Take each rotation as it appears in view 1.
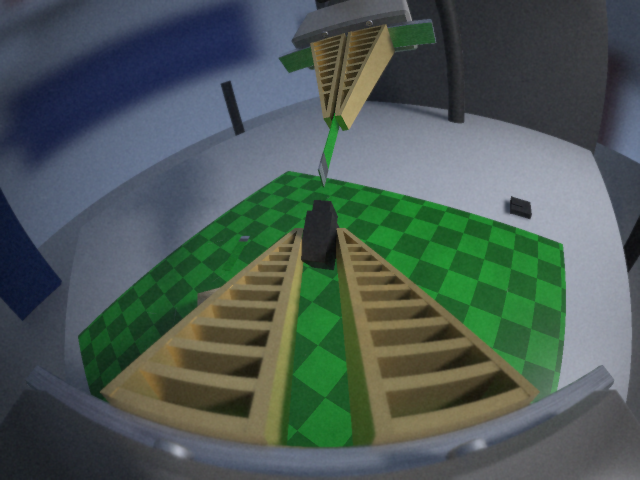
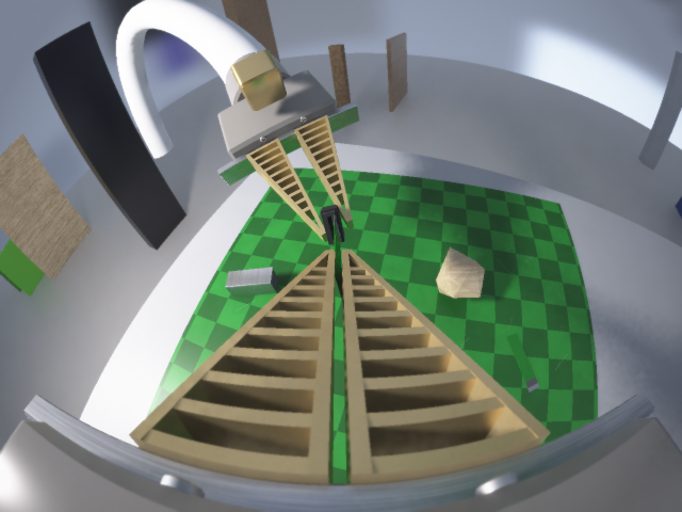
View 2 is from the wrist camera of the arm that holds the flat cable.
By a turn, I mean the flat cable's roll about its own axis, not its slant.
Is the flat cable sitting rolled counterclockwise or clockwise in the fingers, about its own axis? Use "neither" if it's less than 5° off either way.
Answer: clockwise
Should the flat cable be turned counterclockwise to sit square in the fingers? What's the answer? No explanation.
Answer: yes
